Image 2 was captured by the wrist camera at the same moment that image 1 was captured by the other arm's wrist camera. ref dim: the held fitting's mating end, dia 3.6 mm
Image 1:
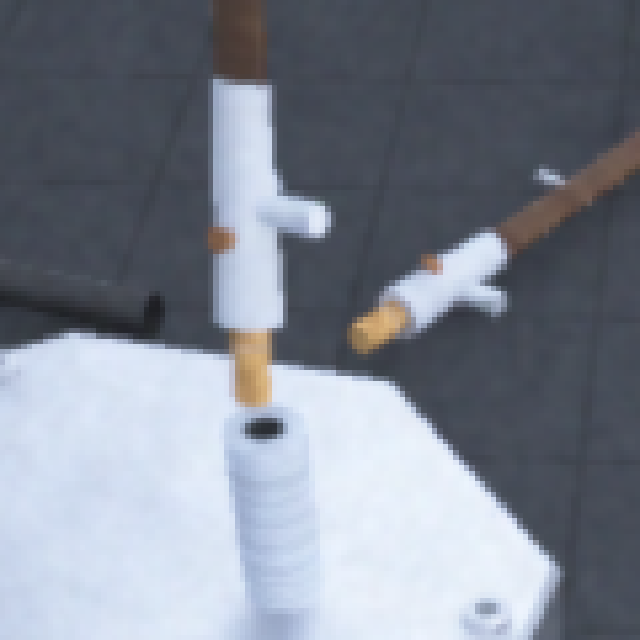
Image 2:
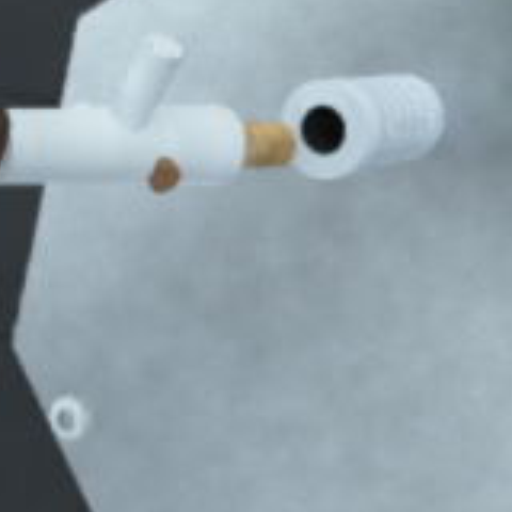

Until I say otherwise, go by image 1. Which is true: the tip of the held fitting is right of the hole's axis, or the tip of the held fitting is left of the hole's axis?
Left
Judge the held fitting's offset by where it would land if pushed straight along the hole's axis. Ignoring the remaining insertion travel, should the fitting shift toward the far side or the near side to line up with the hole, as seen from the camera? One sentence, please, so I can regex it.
It should shift toward the near side.
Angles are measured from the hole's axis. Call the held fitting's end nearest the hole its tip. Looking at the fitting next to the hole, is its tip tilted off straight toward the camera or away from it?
Its tip is tilted off toward the camera.
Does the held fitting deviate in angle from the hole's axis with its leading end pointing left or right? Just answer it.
Left
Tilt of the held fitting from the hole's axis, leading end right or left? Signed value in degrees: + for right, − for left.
-6
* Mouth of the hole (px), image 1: [264, 428]
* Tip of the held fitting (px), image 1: [252, 401]
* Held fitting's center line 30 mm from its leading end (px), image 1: [238, 37]
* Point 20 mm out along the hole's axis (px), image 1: [236, 217]
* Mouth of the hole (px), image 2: [323, 130]
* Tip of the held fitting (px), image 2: [280, 144]
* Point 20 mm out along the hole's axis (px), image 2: [190, 150]
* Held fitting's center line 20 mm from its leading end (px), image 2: [78, 146]
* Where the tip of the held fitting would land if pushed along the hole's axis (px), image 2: [284, 144]
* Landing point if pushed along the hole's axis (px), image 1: [253, 407]
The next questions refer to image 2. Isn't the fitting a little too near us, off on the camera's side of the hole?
No
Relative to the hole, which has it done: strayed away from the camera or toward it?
away
